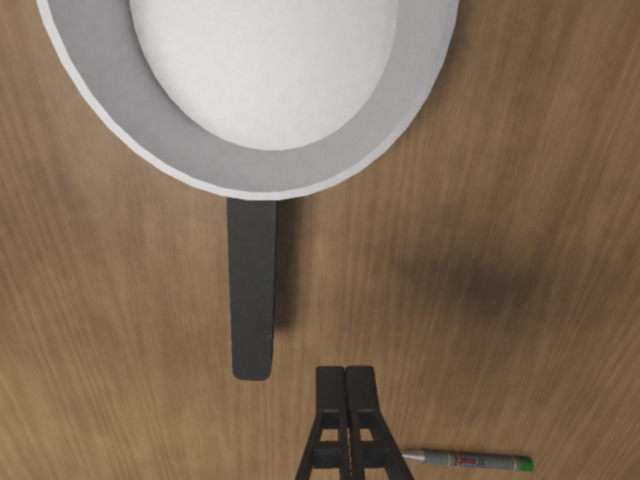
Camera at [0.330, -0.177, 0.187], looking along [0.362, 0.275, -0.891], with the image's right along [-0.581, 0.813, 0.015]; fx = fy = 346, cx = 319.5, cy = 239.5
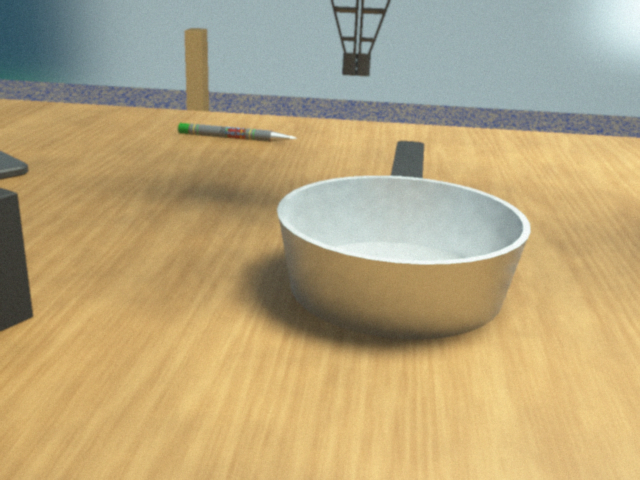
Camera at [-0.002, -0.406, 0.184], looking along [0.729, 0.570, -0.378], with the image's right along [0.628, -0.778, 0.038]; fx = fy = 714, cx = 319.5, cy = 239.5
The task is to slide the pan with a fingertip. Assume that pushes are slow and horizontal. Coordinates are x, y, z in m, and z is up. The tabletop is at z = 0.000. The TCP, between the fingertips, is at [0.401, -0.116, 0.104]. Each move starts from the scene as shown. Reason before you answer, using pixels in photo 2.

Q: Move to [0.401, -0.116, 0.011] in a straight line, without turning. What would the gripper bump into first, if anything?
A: Path of the gripper's tip: [355, 75] to [348, 203]
Height above the table: 0.104 m to 0.011 m
Nothing is in the way.
Answer: Nothing

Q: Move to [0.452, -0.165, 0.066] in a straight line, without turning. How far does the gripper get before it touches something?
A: Path of the gripper's tip: [355, 75] to [450, 130]
Height above the table: 0.104 m to 0.066 m
Nothing is in the way.
Answer: All the way

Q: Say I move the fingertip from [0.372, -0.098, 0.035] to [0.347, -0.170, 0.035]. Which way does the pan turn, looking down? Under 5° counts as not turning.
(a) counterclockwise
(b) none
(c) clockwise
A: Center of mass: [398, 255]
Path: [306, 175] to [369, 208]
Looking along the push, its line passes 0.001 m left of the center of mass.
That leaves almost no lever to turn it.
Answer: b

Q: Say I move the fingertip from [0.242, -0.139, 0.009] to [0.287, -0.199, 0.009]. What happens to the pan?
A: Center of mass: [398, 255]
Path: [211, 284] to [345, 291]
Looking along the push, its line passes 0.037 m right of the center of mass.
Pushing on the right turns it counterclockwise.
Answer: It slides, and turns counterclockwise by about 15° (seen from above).
